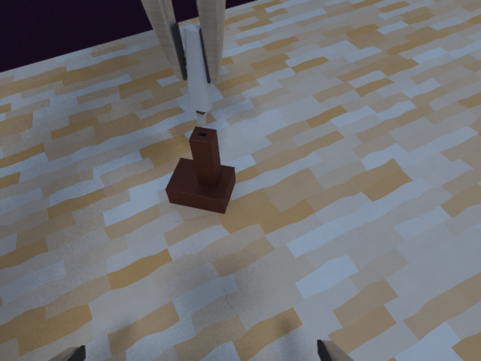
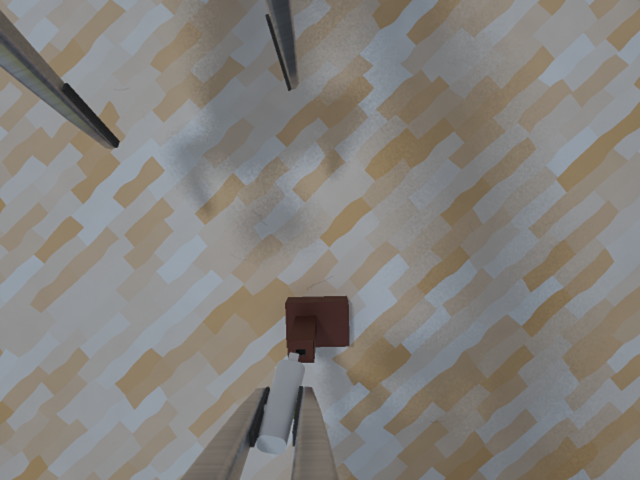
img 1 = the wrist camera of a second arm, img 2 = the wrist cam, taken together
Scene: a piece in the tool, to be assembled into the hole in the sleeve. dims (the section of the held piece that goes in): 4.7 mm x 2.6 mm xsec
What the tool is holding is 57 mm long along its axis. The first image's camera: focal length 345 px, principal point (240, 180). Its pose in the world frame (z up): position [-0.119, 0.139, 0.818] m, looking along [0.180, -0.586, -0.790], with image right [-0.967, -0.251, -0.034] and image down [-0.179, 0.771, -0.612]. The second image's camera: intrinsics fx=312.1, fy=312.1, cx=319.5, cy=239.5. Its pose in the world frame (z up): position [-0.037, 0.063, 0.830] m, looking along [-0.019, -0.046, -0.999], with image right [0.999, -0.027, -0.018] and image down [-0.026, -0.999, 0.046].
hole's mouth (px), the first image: (202, 134)
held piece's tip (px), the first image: (201, 123)
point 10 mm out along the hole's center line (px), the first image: (200, 122)
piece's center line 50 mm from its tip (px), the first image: (195, 42)
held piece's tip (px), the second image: (294, 355)
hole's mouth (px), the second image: (300, 352)
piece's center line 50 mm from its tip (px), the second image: (275, 428)
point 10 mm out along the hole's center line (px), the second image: (299, 360)
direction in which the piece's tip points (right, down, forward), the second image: [0.05, -0.13, 0.99]
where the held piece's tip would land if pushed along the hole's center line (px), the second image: (296, 345)
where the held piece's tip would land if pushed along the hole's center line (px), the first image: (204, 138)

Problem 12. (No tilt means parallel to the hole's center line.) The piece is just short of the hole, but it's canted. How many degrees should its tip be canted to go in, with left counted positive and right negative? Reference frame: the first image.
-4°

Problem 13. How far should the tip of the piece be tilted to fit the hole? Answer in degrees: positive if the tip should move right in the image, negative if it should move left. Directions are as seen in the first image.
+4°

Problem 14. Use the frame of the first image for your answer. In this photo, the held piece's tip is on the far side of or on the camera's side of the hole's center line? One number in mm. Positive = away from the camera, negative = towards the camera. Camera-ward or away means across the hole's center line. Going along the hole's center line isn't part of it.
-4.2

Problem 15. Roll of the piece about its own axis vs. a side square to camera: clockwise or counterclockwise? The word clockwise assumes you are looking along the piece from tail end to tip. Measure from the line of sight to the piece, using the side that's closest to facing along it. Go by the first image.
clockwise

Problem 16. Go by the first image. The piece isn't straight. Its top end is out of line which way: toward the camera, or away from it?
away

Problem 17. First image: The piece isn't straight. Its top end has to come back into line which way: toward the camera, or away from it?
toward

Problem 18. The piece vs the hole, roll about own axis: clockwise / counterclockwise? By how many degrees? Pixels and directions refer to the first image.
Can't tell exactly from this view: somewhere between 20° clockwise and 8° counterclockwise. A closer look or another angle would help.

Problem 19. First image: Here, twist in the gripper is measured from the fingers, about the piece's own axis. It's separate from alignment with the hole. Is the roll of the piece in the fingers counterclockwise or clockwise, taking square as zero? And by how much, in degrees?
Can't tell exactly from this view: somewhere between 33° clockwise and 5° clockwise. A closer look or another angle would help.
